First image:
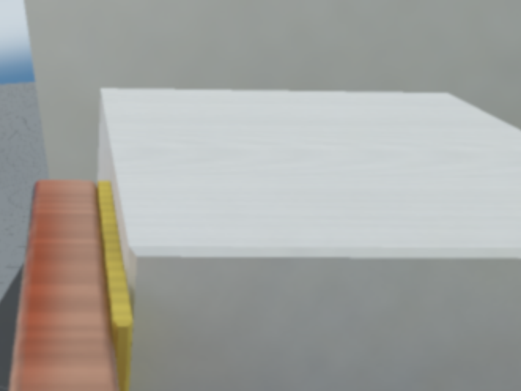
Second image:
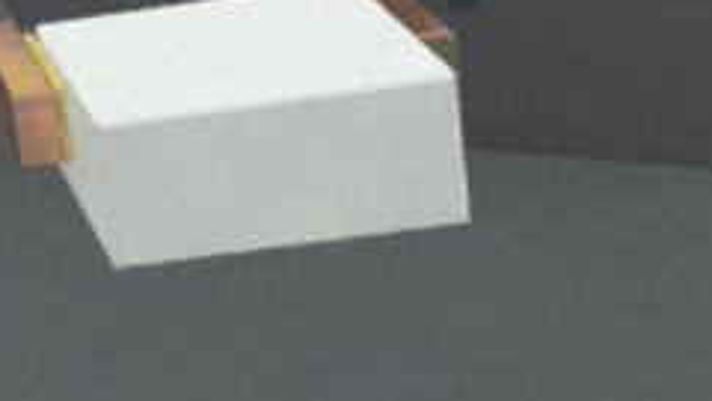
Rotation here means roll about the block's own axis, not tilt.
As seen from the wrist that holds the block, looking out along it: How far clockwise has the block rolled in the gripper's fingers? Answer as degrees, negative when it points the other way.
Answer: 0
